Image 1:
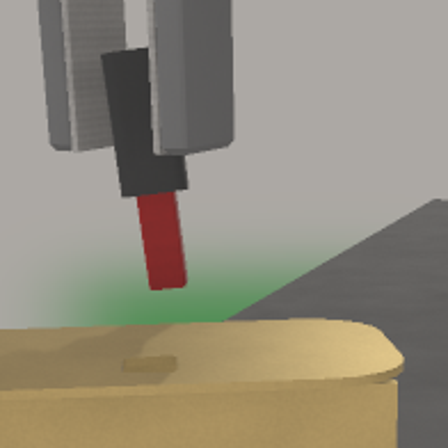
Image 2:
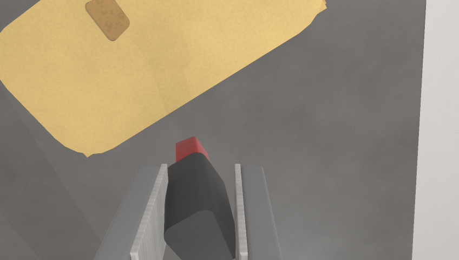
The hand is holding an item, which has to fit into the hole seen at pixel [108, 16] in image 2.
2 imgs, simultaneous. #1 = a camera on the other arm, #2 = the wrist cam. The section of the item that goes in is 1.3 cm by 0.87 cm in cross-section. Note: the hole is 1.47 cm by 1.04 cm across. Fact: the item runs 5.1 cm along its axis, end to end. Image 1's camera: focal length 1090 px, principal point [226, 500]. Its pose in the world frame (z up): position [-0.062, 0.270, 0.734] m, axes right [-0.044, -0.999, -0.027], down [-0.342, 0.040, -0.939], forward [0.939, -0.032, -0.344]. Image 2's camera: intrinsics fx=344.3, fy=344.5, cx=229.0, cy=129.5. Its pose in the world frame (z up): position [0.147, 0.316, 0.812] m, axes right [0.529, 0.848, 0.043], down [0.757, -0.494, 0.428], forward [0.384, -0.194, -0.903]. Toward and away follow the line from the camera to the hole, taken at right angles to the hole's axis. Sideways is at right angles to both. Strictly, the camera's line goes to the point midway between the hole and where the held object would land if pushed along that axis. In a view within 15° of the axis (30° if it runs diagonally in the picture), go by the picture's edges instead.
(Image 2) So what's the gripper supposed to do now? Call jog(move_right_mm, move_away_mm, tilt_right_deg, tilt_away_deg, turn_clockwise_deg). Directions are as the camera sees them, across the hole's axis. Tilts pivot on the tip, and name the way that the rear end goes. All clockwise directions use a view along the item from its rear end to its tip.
jog(-47.5, -30.2, -5, 3, -2)
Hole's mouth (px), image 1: [149, 364]
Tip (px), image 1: [169, 286]
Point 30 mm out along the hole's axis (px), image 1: [140, 200]
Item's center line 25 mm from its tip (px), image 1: [153, 176]
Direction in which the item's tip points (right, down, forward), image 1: [0.13, 0.95, 0.30]
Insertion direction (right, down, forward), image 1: [0.03, 0.94, 0.34]
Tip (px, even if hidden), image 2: [192, 150]
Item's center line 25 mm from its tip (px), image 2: [196, 186]
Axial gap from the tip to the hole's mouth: 5.8 mm
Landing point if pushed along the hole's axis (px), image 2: [193, 143]
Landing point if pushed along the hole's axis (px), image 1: [170, 310]
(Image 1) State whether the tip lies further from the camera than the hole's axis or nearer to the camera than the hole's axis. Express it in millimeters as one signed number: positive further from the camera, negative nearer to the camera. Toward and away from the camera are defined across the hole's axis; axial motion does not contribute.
56.1
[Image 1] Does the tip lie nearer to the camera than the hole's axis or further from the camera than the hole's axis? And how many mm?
56.1 mm further
